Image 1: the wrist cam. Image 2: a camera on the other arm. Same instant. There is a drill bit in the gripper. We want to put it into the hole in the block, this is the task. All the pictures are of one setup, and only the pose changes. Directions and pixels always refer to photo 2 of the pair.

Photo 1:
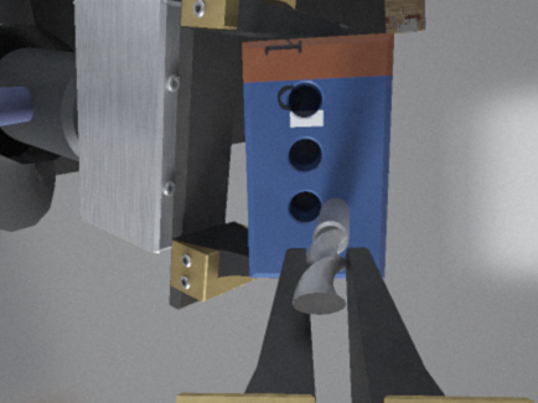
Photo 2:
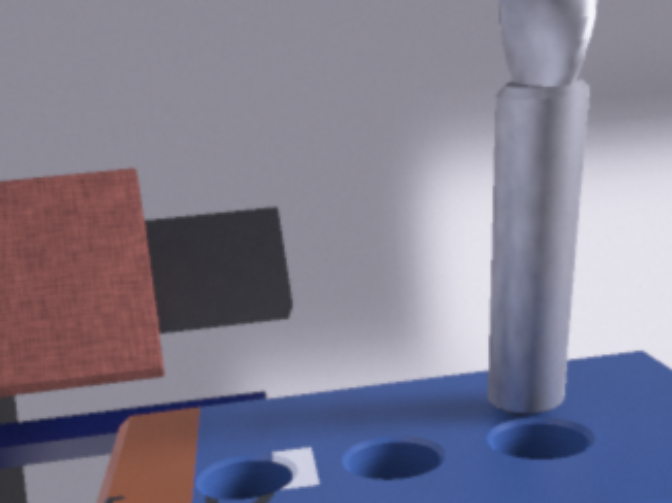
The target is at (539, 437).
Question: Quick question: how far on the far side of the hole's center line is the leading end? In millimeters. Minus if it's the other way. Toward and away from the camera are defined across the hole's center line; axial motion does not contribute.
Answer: 7.9
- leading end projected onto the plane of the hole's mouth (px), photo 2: (524, 406)

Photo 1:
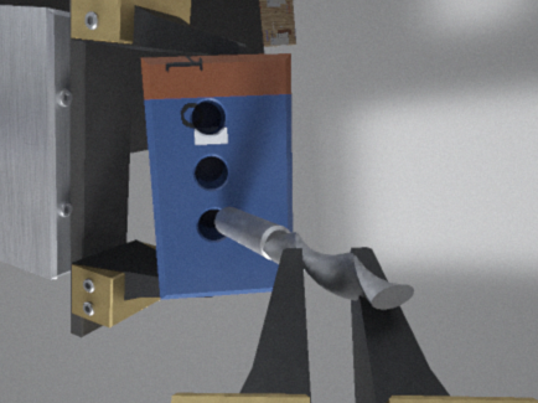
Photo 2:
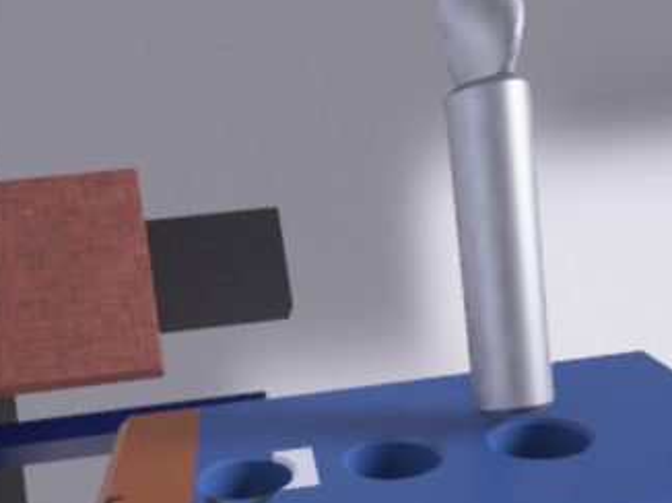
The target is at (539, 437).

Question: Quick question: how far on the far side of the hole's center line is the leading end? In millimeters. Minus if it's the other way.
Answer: 2.9
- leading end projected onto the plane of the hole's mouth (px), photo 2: (513, 425)
